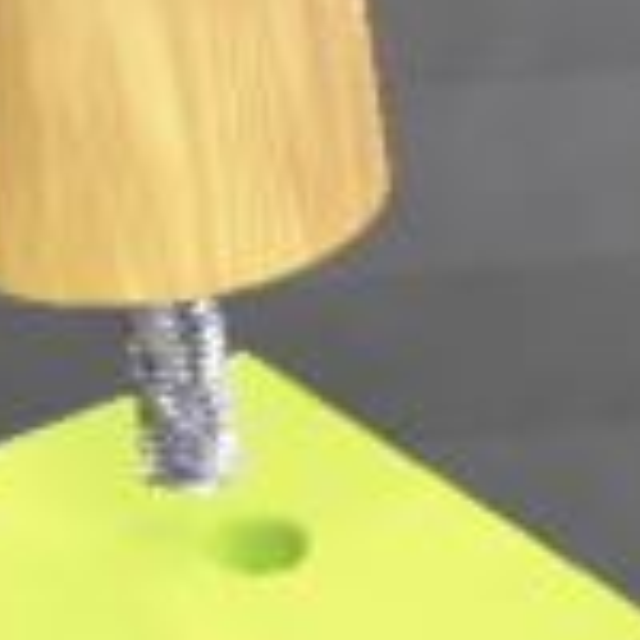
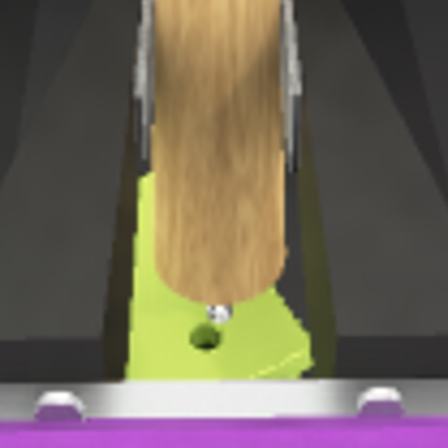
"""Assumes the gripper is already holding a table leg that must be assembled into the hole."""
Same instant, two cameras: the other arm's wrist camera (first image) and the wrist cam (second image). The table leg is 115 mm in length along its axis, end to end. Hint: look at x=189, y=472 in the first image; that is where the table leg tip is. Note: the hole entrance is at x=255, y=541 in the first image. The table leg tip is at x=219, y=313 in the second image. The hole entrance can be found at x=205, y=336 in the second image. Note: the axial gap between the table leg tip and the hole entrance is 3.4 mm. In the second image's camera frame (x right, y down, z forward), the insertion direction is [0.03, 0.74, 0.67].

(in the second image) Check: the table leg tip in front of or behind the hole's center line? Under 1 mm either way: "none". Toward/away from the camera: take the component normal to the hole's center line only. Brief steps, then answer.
The second image: tip at x=219, y=313, hole at x=205, y=336
The first image: tip at x=189, y=472, hole at x=255, y=541
Let g be the gap along the axis, d the offset away from the second image's camera, and s the offset to the right in the second image
s ≈ 3.4 mm
In the second image it looks 4.7 mm out along the axis: 0.54 g + 0.84 d - 0.01 s = 4.7
In the first image it looks 4.2 mm out along the axis: 0.84 g - 0.12 d + 0.53 s = 4.2
Solving: g = 3.4 mm, d = 3.5 mm
=> Behind

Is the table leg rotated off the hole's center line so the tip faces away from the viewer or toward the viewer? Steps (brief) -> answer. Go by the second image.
If it were straight, the table leg would be seen about 34° from end-on
It's seen about 39° from end-on
Its back end leans 39 - 34 = 5° away from the viewer, so its tip points toward the viewer
=> Toward

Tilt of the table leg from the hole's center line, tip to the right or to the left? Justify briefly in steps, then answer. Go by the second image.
Tip at x=219, y=313
50 mm back along its center line: x=218, y=141
If it were straight, that would be at x=208, y=159
The difference has a component of 11.7 px to the right
At about 5.32 px/mm, that's 11.7 / 5.32 = 2.2 mm
Its back end leans asin(2.2 / 50) = 3° that way, so its tip points to the left
=> Left

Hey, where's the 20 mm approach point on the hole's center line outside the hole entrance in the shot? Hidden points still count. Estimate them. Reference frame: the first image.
x=256, y=256

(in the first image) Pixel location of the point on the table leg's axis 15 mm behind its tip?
x=163, y=257

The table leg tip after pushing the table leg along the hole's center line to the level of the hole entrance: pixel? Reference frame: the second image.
x=220, y=321

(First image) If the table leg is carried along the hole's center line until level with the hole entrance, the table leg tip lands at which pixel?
x=190, y=519

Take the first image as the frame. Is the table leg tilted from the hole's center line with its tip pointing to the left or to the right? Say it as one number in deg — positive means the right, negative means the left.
6

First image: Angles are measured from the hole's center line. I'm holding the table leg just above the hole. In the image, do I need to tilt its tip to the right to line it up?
No
